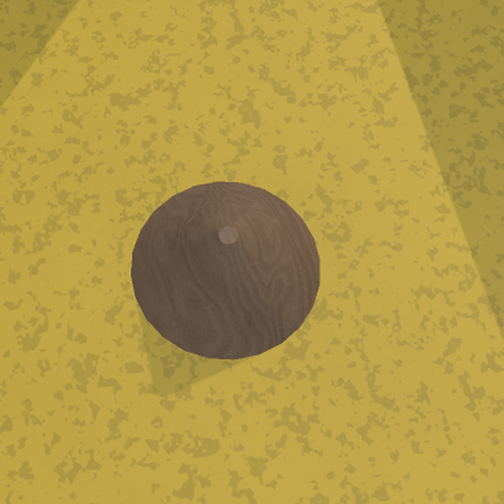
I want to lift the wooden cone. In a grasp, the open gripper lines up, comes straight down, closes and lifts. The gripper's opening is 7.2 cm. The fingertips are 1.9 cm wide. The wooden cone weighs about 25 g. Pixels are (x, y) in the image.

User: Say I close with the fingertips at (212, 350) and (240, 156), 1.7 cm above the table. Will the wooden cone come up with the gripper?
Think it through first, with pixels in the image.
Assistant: Way in: clear.
The fingers overlap it by 1.4 cm from their tips.
They meet a corner or a slope.
That's too steep for friction to hold.
Answer: No.
